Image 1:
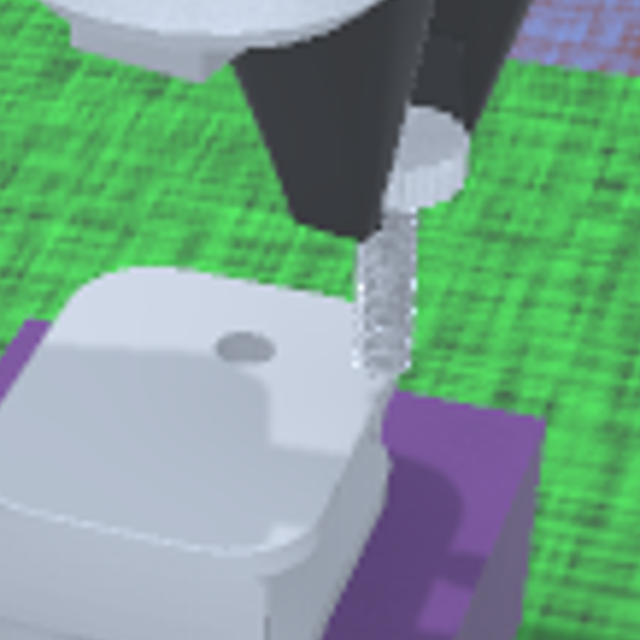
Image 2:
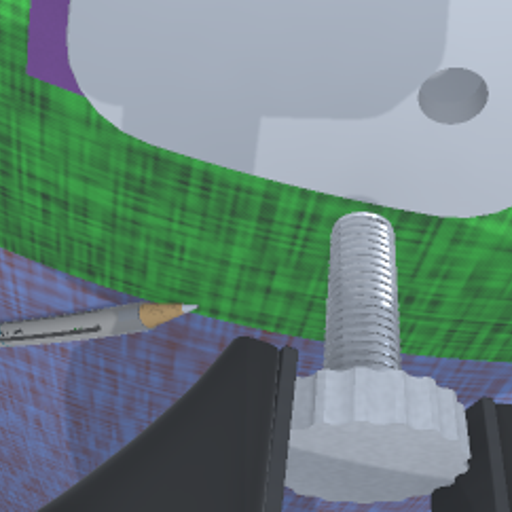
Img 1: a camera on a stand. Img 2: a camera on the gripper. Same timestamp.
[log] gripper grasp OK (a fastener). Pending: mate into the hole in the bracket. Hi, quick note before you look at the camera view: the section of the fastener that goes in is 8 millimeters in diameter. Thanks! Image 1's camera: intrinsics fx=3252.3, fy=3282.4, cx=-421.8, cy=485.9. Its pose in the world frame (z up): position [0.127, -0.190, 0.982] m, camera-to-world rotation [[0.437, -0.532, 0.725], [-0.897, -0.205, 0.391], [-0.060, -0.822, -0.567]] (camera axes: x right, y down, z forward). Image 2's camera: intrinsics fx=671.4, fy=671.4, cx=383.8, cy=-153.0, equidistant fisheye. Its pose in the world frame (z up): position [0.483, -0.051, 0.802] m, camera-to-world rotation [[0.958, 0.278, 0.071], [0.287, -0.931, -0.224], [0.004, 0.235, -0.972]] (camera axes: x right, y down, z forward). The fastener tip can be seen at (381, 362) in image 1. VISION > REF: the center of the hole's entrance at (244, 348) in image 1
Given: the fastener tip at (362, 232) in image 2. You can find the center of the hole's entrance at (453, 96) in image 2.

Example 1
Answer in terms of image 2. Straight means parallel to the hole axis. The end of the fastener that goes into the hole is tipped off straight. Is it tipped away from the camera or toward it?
away
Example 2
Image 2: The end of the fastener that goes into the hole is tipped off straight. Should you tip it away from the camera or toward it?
toward
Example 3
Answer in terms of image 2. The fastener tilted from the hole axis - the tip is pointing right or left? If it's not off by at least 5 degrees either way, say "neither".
neither
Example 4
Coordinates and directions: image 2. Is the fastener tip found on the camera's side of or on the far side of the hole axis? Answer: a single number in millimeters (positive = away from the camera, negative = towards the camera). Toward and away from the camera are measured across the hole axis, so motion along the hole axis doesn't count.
17.0
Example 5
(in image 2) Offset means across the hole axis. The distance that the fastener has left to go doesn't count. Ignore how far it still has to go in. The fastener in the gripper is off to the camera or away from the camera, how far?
Away from the camera, 17.0 mm.
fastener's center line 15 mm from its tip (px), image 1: (386, 264)
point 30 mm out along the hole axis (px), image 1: (257, 156)
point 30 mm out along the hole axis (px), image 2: (485, 292)
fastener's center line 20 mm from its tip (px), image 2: (362, 356)
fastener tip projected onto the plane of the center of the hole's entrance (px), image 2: (363, 203)
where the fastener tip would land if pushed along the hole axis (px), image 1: (378, 397)
